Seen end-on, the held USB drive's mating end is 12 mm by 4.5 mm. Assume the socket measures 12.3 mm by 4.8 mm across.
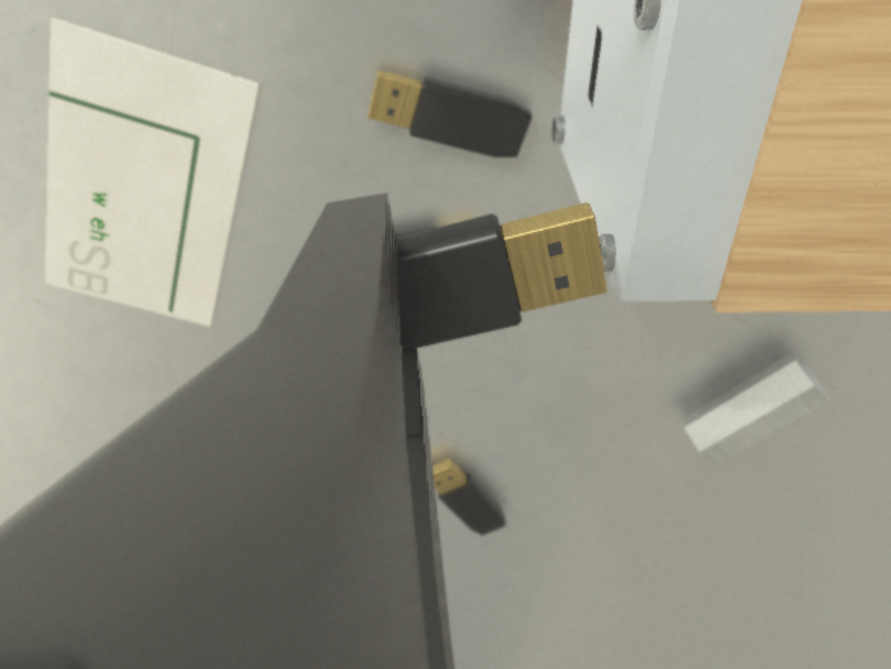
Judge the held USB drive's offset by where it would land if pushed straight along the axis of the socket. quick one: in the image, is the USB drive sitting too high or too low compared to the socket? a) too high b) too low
b
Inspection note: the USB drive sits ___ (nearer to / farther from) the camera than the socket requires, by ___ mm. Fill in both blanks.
Nearer to, 37 mm
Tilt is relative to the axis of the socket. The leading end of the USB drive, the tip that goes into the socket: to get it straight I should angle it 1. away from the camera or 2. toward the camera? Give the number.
1
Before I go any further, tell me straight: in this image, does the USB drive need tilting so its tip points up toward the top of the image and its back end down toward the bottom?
No
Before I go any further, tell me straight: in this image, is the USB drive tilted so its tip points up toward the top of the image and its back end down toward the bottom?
Yes
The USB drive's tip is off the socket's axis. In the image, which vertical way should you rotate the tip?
Down
